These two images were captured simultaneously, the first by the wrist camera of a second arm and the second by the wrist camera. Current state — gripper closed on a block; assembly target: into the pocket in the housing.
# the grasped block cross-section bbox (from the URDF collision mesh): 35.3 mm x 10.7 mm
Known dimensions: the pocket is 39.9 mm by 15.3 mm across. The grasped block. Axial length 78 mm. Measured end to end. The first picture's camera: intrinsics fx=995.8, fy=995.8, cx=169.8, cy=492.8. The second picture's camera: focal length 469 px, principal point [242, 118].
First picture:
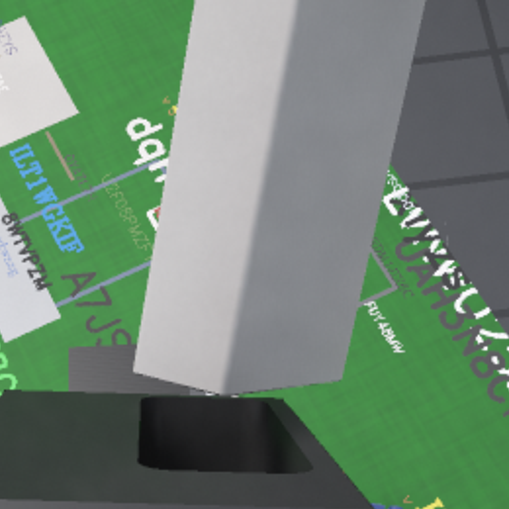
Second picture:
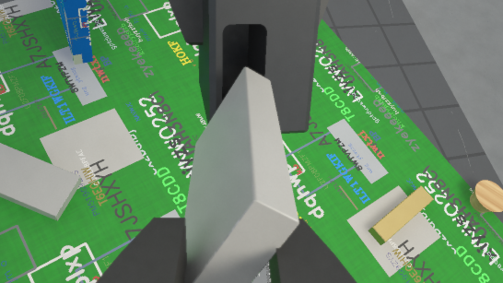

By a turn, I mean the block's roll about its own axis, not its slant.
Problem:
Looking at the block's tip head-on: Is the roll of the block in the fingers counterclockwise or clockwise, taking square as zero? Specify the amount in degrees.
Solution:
Counterclockwise, 30 degrees

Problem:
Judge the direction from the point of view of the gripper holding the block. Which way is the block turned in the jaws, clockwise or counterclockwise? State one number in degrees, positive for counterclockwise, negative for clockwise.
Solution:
-30

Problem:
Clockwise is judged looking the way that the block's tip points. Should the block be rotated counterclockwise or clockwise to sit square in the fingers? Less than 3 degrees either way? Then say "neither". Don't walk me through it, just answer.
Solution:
Counterclockwise
